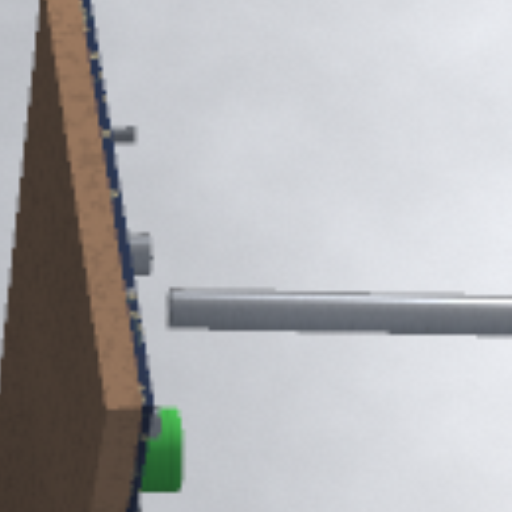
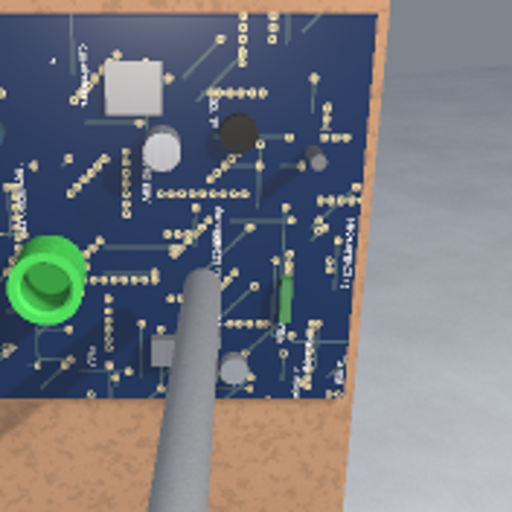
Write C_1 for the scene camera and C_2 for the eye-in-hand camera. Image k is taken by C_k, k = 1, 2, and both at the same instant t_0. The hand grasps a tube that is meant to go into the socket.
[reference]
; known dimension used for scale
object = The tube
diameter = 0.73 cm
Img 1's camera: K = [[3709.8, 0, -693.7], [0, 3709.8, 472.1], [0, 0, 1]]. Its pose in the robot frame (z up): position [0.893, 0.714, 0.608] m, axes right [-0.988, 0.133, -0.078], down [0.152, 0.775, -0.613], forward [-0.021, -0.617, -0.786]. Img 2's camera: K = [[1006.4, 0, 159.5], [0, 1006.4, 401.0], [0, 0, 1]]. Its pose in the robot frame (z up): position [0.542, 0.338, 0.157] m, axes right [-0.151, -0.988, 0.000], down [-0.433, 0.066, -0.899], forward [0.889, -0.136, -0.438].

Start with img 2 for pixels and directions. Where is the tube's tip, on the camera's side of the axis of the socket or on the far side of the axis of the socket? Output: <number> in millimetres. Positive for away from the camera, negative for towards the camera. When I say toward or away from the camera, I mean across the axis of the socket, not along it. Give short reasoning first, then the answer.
Img 2: tip at [203, 286], socket at [44, 289]
Img 1: tip at [169, 308], socket at [176, 449]
Let g be the gap along the axis, d the offset away from img 2's camera, and s the offset to the right in img 2
s ≈ 30.4 mm
In img 2 it looks -9.7 mm out along the axis: 0.35 g + 0.91 d - 0.2 s = -9.7
In img 1 it looks -0.5 mm out along the axis: 0.99 g - 0.11 d - 0.11 s = -0.5
Solving: g = 2.3 mm, d = -4.9 mm
So: -4.9
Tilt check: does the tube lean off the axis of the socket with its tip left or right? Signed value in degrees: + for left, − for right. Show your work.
Tip at [203, 286]
50 mm back along its center line: [190, 399]
If it were straight, that would be at [216, 400]
The difference has a component of 25.7 px left
At about 6.74 px/mm, that's 25.7 / 6.74 = 3.8 mm
Its tail end leans asin(3.8 / 50) = 4° that way, so its tip points right
So: -4
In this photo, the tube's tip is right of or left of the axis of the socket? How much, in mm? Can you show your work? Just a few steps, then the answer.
Tip at [203, 286], socket at [44, 289]
Gap along the axis ≈ 2.4 mm
Pushed straight in, it lands at [202, 282]
Its miss has a component of 156.4 px right
Scale that way ≈ 5.14 px/mm
Offset = 156.4 / 5.14 = 30.4 mm
So: 30.4 mm right
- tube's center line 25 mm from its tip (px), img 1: [312, 311]
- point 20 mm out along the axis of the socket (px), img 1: [293, 445]
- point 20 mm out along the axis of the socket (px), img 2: [33, 327]
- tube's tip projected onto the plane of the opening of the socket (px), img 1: [155, 309]
